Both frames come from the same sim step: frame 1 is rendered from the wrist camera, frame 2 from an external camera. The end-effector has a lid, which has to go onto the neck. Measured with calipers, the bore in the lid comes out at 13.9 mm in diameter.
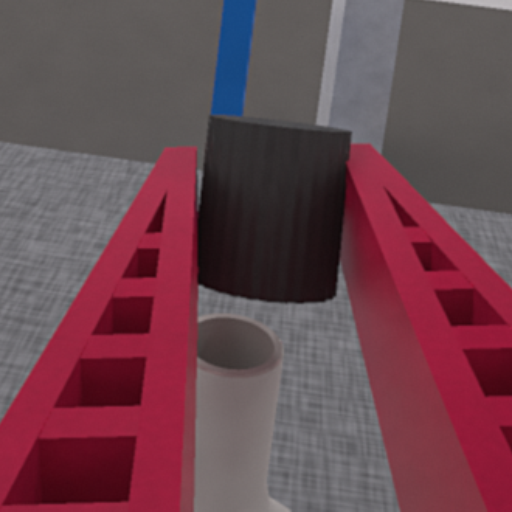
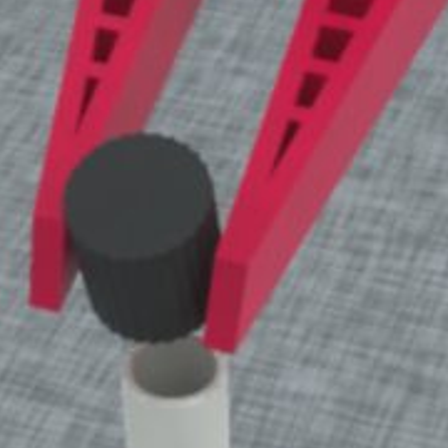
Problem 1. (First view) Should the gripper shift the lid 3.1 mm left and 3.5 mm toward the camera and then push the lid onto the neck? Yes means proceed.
No. That move goes the wrong way. Tilt the lid's rear end 18° toward the camera, pivoting on its leading end. Move the lid 3.1 mm left and 3.5 mm away from the camera. Then guide it straight on.

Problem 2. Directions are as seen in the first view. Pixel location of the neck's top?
(230, 342)

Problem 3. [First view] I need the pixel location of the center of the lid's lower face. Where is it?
(263, 284)

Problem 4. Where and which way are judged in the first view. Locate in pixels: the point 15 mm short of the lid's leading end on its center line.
(276, 157)

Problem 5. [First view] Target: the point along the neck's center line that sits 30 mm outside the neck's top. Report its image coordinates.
(258, 114)

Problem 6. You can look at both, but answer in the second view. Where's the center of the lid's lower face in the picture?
(157, 282)

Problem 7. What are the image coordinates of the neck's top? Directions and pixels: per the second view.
(174, 367)

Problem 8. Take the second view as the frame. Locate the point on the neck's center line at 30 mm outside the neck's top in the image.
(165, 176)

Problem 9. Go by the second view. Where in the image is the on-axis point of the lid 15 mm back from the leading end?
(141, 215)

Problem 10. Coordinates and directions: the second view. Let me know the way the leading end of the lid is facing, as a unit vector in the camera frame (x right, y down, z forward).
[0.17, 0.43, 0.89]

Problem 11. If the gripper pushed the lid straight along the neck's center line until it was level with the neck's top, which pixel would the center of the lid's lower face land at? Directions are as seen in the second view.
(160, 343)

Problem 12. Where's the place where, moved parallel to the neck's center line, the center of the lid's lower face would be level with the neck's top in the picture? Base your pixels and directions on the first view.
(253, 362)

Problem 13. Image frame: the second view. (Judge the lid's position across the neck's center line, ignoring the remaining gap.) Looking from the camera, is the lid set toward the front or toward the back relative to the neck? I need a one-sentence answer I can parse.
It is set toward the back.

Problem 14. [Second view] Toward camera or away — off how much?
4.4 mm away from the camera.

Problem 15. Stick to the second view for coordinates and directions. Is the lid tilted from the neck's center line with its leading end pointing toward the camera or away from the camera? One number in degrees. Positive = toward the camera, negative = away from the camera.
-17

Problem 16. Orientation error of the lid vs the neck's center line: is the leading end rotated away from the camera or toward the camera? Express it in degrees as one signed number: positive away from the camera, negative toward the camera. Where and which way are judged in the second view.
+17
